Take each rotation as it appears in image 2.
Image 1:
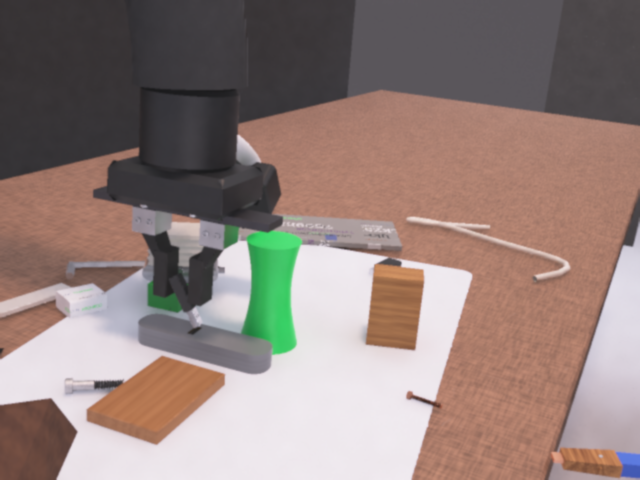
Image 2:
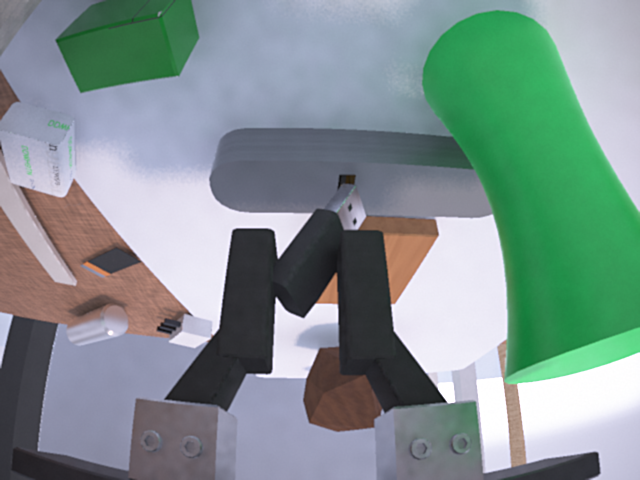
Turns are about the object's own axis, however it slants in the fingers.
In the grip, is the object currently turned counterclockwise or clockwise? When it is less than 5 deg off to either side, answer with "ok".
Counterclockwise
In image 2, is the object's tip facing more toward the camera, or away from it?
Away
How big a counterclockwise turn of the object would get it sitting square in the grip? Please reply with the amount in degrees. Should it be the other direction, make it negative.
-23
